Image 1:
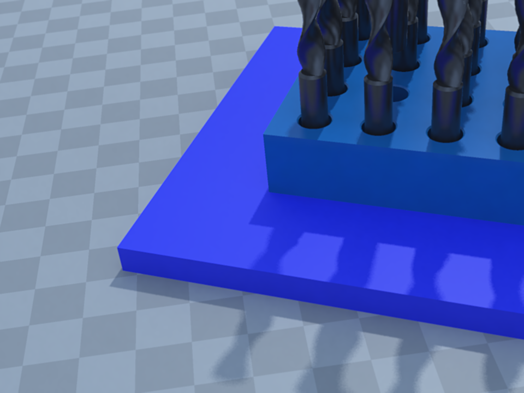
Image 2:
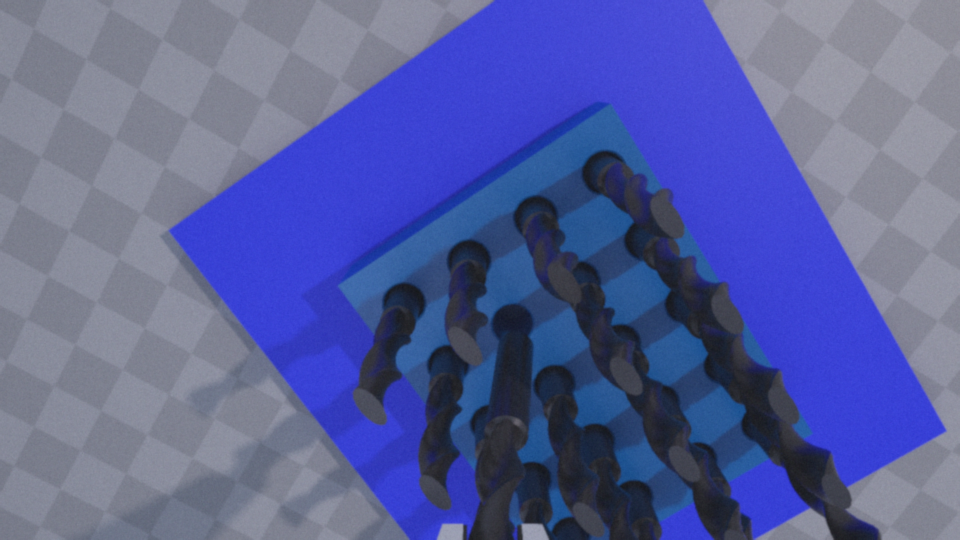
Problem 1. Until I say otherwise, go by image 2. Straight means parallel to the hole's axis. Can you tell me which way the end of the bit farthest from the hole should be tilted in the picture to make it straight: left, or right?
Right
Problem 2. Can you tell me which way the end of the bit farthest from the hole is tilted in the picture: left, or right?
Left
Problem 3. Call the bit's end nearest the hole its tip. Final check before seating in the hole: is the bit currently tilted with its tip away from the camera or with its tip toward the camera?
It is tilted with its tip 6.5° toward the camera.
